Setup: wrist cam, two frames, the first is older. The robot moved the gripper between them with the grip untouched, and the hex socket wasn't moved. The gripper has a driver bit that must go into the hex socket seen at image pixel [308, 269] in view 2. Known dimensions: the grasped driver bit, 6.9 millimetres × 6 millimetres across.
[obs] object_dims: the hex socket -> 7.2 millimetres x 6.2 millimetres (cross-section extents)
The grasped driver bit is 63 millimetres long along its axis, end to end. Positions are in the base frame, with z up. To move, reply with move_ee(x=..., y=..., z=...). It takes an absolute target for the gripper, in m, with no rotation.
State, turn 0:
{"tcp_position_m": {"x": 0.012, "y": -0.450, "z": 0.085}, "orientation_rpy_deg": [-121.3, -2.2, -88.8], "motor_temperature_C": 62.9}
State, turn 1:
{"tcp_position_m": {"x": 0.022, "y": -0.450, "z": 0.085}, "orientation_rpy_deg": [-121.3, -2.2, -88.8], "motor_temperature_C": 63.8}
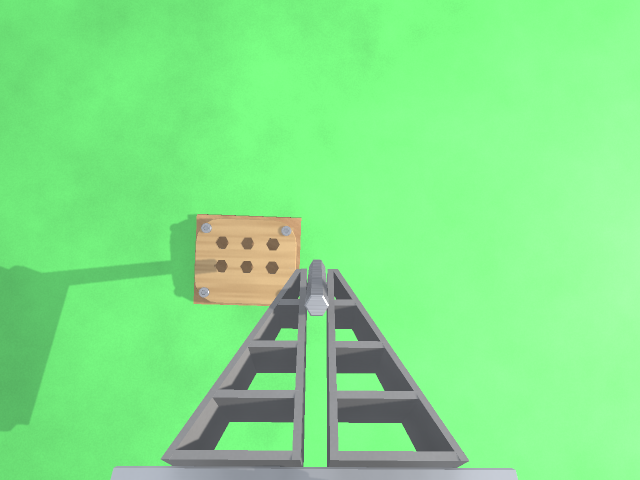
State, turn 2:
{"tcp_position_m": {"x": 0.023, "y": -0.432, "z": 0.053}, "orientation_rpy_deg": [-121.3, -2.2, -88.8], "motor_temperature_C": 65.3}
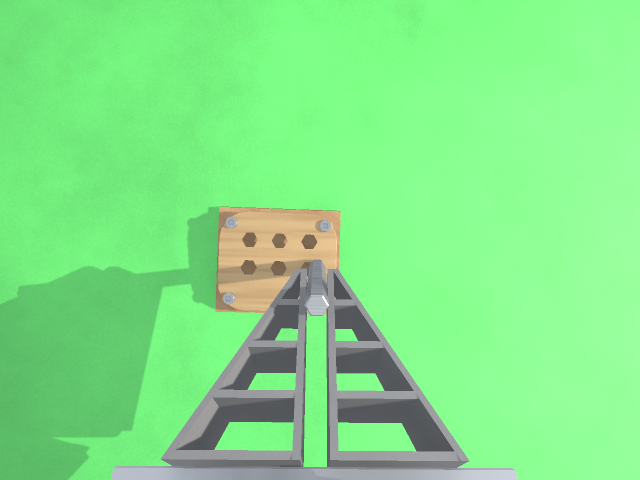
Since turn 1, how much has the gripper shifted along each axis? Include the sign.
{"x": 0.001, "y": 0.018, "z": -0.032}

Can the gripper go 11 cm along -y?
move_ee(x=0.023, y=-0.542, z=0.053)

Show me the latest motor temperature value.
65.3 C
